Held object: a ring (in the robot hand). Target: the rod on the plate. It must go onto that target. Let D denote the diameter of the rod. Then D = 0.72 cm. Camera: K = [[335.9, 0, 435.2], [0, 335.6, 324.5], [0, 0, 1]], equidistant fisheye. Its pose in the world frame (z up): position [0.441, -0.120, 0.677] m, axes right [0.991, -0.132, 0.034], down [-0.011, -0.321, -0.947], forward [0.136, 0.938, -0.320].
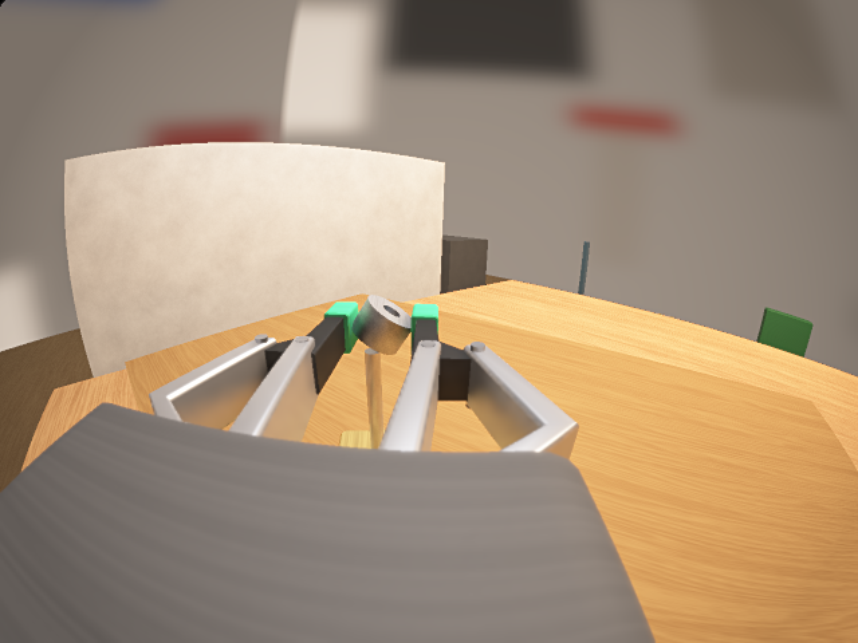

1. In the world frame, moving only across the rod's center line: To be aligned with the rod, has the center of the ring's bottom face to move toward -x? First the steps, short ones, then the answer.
Move to the right ≈ -1.0 mm, along [1.00, 0.05, 0.00]
Move away from the viewer ≈ 0.2 mm, along [-0.05, 1.00, 0.00]
x: -1.0 × 1.0 + 0.2 × -0.05 = -1.0 mm
Answer: yes
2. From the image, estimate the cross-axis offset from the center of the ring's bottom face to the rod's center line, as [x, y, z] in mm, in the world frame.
[-1.0, 0.1, 0.0]
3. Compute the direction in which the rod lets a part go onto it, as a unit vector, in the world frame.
[0.00, 0.00, -1.00]
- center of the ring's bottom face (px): (374, 338)
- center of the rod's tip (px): (372, 351)
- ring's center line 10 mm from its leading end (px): (386, 319)
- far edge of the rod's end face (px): (372, 347)
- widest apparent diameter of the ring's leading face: 53 px
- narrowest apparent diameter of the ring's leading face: 20 px
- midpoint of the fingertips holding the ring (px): (385, 321)
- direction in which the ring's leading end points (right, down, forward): [-0.56, 0.79, 0.25]
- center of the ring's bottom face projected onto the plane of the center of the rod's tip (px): (374, 351)
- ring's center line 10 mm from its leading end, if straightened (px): (373, 316)
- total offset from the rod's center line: 1.1 mm
